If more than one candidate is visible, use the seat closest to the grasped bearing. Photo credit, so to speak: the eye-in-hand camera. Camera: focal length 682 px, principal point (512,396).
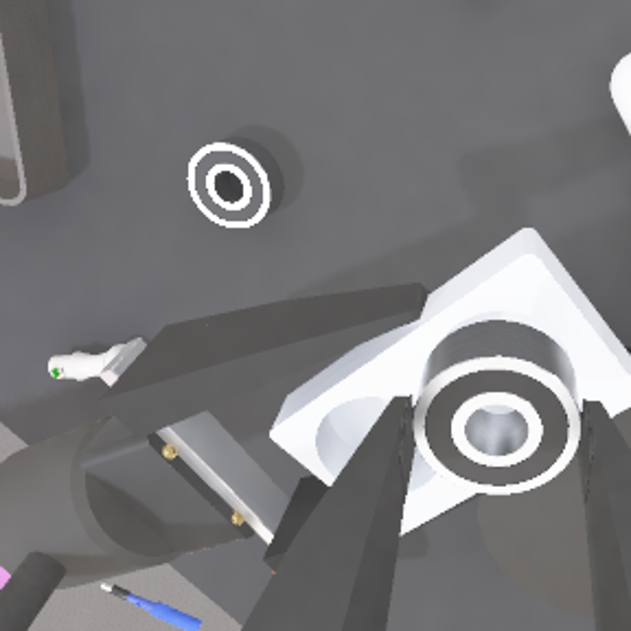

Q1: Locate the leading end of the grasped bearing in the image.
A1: (498,389)
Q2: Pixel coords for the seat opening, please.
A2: (501,372)
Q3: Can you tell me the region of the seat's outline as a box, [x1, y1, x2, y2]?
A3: [432, 310, 570, 426]
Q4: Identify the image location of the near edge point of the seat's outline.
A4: (503,310)
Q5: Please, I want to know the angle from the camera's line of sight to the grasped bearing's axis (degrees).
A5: 33 degrees
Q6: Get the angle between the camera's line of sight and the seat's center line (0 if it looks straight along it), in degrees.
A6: 33 degrees
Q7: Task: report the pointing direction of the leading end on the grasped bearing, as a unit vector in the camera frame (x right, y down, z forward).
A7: [0.01, -0.55, 0.84]
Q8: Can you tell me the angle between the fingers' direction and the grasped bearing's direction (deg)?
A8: 2 degrees
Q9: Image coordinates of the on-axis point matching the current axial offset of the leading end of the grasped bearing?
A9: (500,423)
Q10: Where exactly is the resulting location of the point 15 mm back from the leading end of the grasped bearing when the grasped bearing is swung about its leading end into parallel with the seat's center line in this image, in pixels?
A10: (497,428)
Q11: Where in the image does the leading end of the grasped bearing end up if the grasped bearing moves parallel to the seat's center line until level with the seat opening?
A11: (500,340)
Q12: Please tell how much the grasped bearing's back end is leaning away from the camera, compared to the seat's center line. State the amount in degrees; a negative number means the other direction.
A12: -2
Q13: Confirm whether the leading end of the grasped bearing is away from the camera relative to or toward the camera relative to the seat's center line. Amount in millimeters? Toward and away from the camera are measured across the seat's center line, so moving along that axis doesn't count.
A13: Toward, 9.8 mm
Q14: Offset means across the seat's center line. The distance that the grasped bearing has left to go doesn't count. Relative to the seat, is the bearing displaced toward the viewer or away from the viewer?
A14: Toward the viewer
